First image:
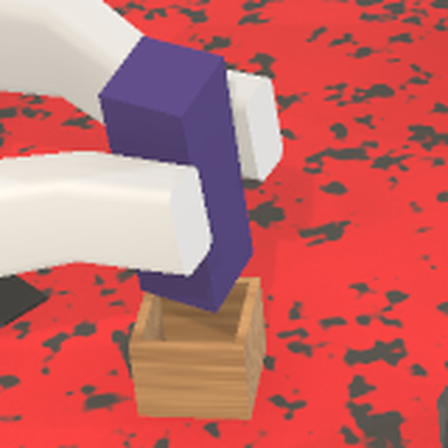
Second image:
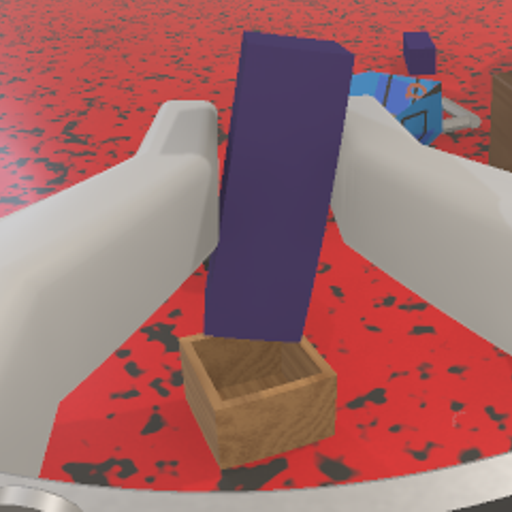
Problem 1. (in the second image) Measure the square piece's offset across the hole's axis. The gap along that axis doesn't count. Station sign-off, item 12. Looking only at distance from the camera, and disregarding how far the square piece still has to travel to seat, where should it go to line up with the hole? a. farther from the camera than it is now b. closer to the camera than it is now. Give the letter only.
b
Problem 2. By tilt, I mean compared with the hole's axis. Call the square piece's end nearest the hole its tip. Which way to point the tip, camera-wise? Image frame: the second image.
Away from the camera.
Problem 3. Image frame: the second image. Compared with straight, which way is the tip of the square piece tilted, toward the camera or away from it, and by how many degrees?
Toward the camera, 4°
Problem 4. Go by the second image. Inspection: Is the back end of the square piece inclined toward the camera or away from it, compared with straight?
The back end is inclined 4° away from the camera.
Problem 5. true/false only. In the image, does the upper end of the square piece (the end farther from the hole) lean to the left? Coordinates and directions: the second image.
false
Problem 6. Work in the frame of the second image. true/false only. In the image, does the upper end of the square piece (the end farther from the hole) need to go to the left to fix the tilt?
true
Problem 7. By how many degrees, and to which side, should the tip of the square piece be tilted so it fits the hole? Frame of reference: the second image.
10° to the right
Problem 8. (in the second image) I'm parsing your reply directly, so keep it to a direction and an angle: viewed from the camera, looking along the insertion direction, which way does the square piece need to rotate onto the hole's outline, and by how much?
counterclockwise 18°
